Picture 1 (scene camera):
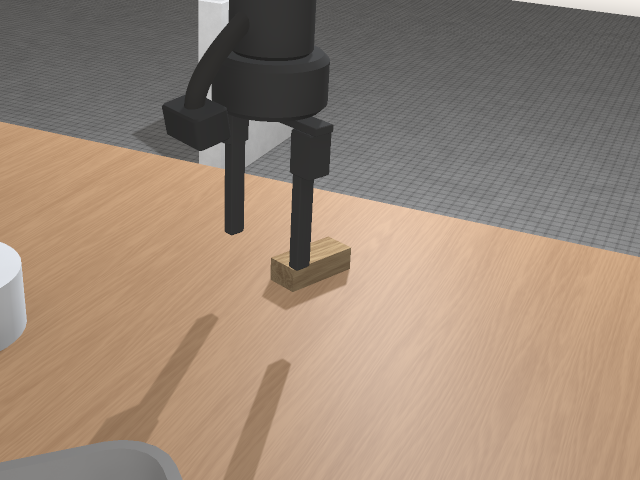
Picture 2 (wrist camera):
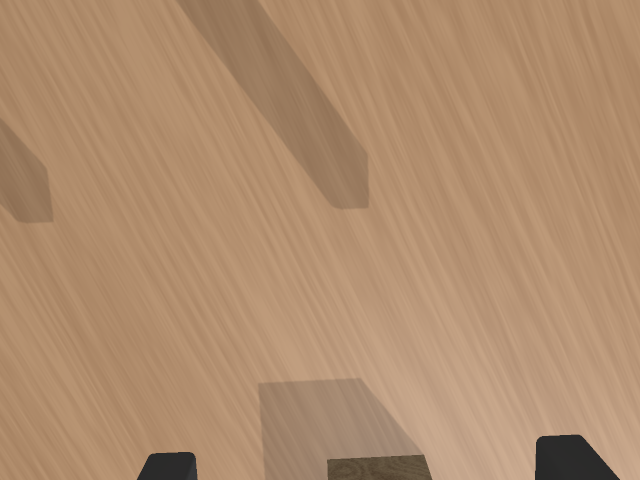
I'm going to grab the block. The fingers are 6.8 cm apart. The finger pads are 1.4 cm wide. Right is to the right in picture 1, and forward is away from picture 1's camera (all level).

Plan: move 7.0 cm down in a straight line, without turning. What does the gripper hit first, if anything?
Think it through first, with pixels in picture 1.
Path of the gripper's tip: (265, 249) to (263, 327)
Height above the table: 4.2 cm to -2.8 cm
After 4.3 cm, a finger hits the table at (225, 280).
Answer: The table
